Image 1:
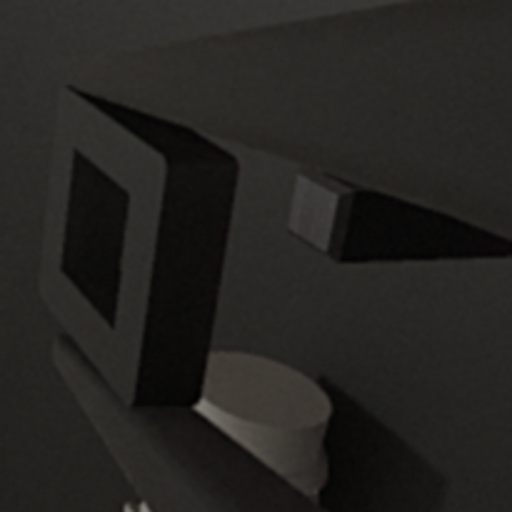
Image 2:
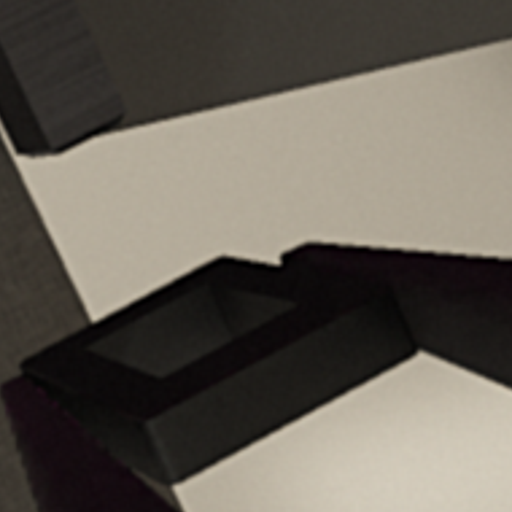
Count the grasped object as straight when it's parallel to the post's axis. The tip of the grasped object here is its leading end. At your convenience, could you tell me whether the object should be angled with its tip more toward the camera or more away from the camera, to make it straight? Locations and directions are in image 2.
Away
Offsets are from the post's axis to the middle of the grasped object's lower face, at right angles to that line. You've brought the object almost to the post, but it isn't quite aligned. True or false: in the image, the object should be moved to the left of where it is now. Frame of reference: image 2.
True
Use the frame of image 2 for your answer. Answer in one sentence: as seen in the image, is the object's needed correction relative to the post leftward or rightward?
Its needed correction is leftward.
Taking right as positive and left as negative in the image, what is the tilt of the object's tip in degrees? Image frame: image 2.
2°
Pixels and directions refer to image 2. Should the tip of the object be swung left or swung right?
It should be swung left.
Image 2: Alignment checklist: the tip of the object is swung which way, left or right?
right
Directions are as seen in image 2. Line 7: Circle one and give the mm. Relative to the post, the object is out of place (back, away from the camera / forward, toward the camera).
Forward, toward the camera, 4.9 mm
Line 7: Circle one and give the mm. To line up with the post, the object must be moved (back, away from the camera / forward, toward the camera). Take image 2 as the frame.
Back, away from the camera, 4.9 mm
